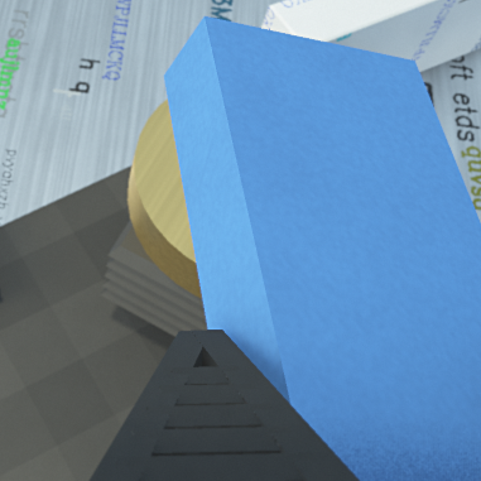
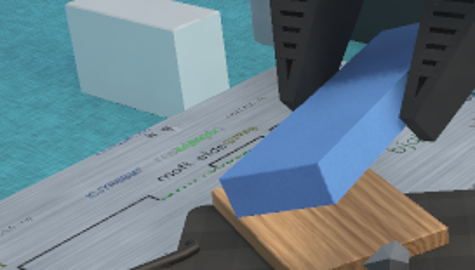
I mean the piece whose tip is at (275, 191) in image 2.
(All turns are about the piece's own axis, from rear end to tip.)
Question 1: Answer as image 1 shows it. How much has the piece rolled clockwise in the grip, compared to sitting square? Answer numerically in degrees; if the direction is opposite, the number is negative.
18
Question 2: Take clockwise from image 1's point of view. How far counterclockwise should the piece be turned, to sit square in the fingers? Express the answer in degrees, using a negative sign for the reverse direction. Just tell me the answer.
18
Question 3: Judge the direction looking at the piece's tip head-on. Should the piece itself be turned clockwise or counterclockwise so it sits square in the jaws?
Clockwise
